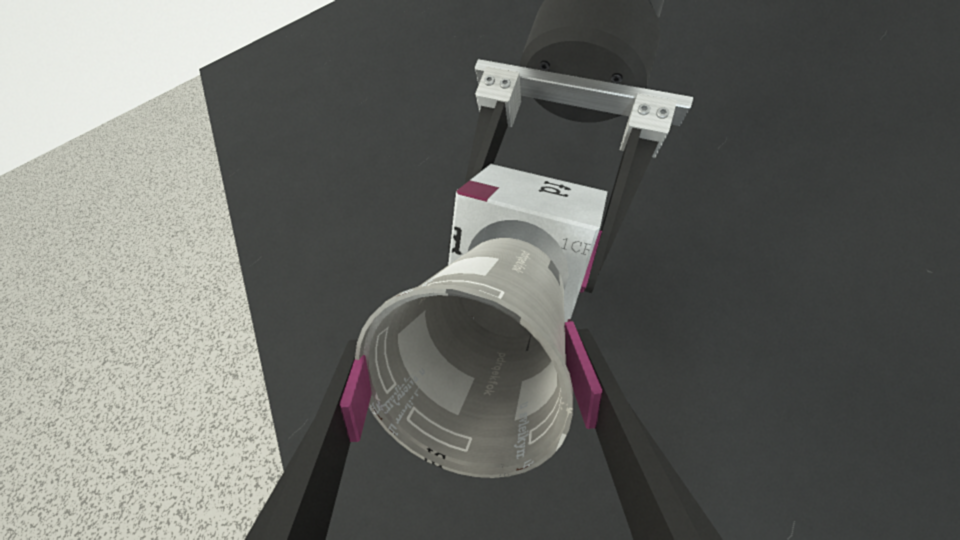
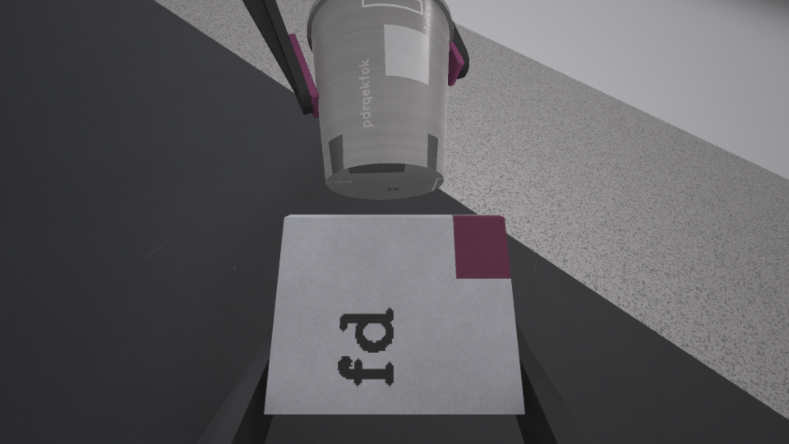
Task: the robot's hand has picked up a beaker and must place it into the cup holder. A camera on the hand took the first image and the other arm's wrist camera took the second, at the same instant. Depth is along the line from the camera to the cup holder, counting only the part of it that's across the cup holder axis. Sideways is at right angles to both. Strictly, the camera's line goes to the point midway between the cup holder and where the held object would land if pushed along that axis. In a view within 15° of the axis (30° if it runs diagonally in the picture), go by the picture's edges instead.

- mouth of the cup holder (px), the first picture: (515, 269)
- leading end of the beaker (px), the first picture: (508, 290)
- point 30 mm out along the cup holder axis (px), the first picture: (492, 309)
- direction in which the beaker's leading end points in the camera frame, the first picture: [0.28, -0.38, 0.88]
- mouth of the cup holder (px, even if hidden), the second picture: (390, 237)
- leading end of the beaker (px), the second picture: (385, 184)
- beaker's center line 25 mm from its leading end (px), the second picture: (383, 115)
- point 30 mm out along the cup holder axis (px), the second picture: (390, 154)
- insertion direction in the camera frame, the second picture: [0.00, 0.96, -0.29]
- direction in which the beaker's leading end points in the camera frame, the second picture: [0.04, 0.98, -0.19]
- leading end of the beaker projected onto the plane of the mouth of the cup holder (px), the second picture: (384, 236)
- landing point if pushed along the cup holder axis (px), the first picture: (520, 267)
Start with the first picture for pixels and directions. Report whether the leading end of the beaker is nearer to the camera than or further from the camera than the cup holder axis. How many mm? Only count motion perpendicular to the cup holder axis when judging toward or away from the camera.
1.7 mm nearer
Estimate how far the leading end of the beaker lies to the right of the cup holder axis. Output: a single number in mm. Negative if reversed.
1.4
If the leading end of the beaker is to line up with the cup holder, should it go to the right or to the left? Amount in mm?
1.4 mm left
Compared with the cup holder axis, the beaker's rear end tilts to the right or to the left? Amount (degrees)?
1 degree right
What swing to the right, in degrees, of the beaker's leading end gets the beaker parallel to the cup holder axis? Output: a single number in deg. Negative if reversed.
1
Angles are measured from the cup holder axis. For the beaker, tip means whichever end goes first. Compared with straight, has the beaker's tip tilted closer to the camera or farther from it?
Farther from the camera.
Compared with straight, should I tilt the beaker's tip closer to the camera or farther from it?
Closer to the camera.
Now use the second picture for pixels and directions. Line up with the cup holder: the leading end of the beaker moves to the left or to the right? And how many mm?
1.8 mm right
